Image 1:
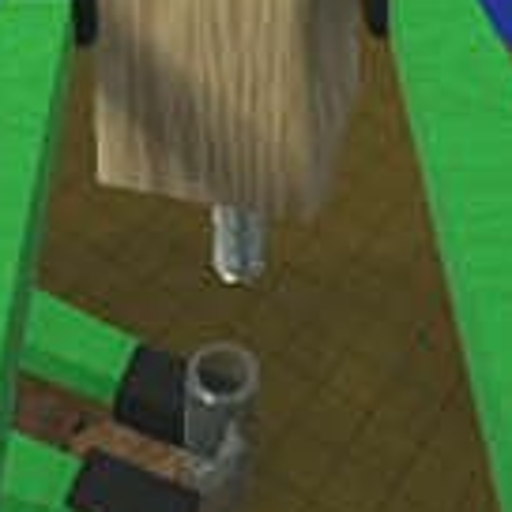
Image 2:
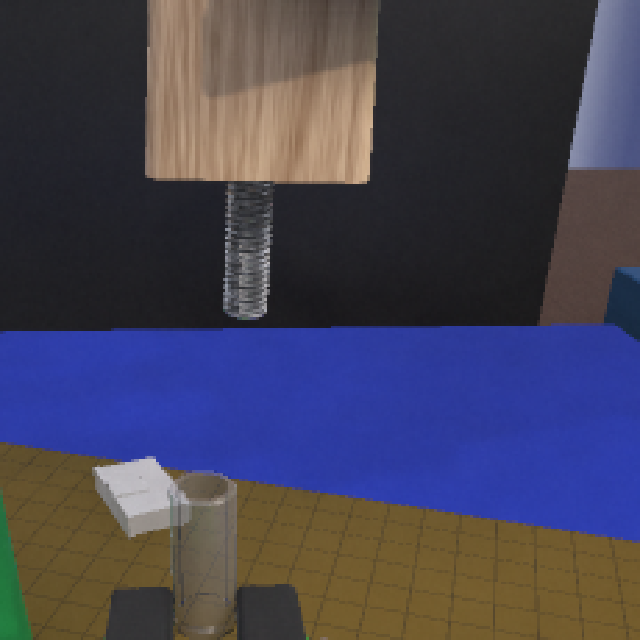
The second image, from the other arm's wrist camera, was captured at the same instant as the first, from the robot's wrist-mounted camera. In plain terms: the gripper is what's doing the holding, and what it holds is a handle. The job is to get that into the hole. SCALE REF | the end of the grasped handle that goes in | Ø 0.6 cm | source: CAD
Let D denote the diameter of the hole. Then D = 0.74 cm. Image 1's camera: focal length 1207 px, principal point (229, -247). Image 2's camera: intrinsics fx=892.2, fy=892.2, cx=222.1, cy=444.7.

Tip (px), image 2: (245, 311)
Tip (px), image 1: (238, 263)
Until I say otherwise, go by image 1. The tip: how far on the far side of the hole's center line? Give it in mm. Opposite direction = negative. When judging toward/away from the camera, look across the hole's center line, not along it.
-6.6
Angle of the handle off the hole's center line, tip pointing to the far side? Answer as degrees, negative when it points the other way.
+1
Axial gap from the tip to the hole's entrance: 25.5 mm
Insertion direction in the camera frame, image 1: [-0.05, 0.93, 0.36]
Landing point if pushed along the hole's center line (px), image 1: (228, 413)
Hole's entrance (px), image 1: (223, 371)
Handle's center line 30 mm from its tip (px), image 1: (232, 63)
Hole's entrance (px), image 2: (202, 486)
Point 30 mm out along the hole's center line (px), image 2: (199, 285)
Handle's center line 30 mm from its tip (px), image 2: (255, 73)
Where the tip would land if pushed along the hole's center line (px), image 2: (243, 476)
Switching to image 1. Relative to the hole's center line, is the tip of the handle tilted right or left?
Right
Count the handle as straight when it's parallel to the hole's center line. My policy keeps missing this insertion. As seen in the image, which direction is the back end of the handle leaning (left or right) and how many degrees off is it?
Left, 4 degrees
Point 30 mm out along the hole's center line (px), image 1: (234, 197)
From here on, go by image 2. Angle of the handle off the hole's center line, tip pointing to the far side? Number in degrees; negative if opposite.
+4
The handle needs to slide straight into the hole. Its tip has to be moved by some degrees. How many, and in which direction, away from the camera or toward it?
4 degrees, toward the camera.
